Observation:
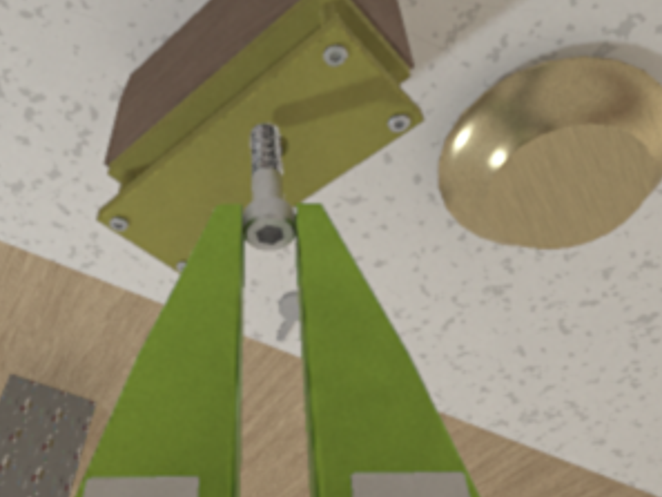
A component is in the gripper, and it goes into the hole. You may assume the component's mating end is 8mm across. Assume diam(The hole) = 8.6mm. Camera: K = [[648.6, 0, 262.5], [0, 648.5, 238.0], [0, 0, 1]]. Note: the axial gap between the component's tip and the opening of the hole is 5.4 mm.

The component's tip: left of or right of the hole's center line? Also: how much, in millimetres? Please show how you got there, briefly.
Leading end at (265, 134), hole at (274, 146)
Gap along the axis ≈ 5.4 mm
Pushed straight in, it lands at (264, 122)
Its miss has a component of 9.1 px left
Scale that way ≈ 3.48 px/mm
Offset = 9.1 / 3.48 = 2.6 mm
So: Left, 2.6 mm

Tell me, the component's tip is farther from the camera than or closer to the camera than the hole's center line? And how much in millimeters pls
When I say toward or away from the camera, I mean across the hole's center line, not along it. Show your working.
Leading end at (265, 134), hole at (274, 146)
Gap along the axis ≈ 5.4 mm
Pushed straight in, it lands at (264, 122)
Its miss has a component of 24.4 px closer to the camera
Scale that way ≈ 2.82 px/mm
Offset = 24.4 / 2.82 = 8.7 mm
So: Closer, 8.7 mm
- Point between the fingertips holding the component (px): (269, 226)
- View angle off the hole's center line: 38°
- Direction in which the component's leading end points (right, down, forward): [-0.03, -0.71, 0.71]
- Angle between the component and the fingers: 2°
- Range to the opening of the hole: 19.1 cm
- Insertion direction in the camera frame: [-0.01, -0.72, 0.70]
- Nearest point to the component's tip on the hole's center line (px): (275, 158)
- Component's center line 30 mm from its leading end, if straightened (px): (266, 208)
